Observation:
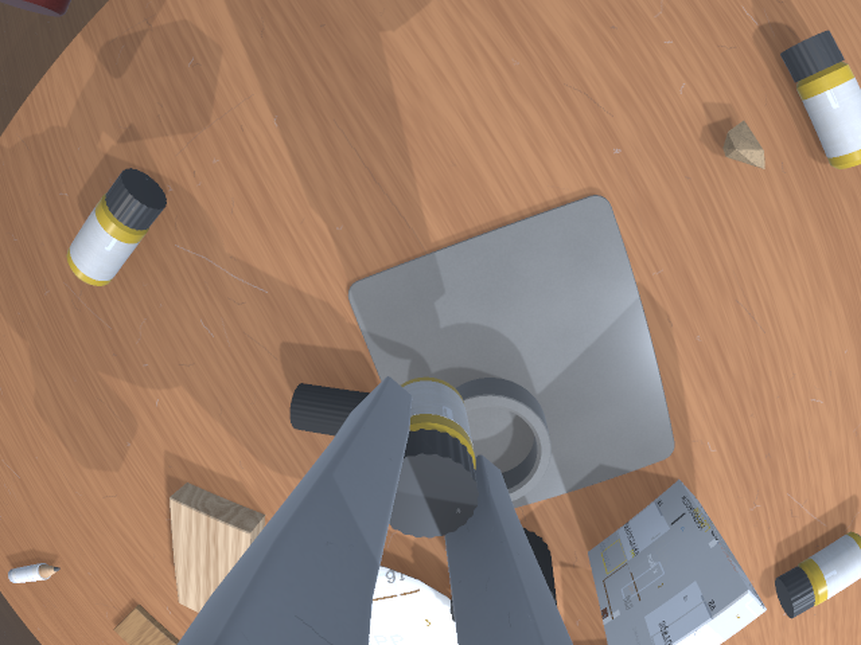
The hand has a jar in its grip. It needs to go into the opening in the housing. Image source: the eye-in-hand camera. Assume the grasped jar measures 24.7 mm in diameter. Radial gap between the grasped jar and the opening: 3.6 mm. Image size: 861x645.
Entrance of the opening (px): (488,453)
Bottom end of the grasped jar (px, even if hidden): (425,411)
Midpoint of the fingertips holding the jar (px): (427,445)
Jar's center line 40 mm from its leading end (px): (426,480)
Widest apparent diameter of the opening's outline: 98 px
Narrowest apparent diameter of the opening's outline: 86 px
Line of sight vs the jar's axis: 24 degrees
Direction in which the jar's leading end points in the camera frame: [0.00, -0.22, 0.97]
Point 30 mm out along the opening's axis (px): (485,502)
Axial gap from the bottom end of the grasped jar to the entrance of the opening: 2.7 mm

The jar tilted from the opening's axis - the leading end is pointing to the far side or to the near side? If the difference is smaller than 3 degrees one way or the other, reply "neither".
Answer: neither

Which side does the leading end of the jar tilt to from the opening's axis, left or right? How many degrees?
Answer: Left, 9 degrees

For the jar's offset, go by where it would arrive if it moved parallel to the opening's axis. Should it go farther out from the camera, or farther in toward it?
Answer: Farther out from the camera, 11.6 mm.

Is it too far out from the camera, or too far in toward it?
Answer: Too far in toward the camera, 11.6 mm.
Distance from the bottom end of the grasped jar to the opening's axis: 25.1 mm
